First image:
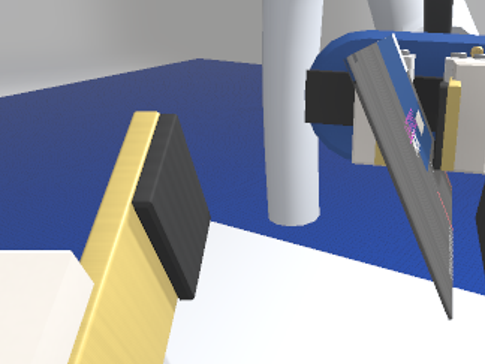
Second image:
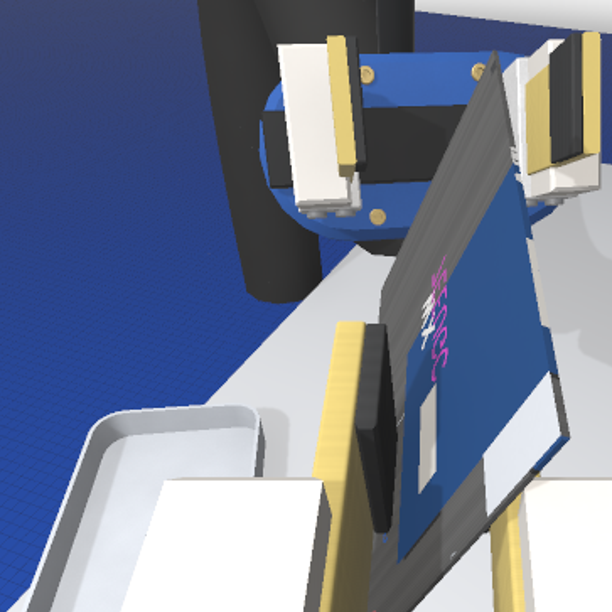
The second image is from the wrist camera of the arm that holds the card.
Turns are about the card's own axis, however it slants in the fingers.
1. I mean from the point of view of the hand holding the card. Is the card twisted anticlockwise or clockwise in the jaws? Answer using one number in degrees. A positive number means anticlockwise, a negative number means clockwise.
-25
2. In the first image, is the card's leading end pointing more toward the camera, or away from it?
toward
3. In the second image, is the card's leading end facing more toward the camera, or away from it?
away
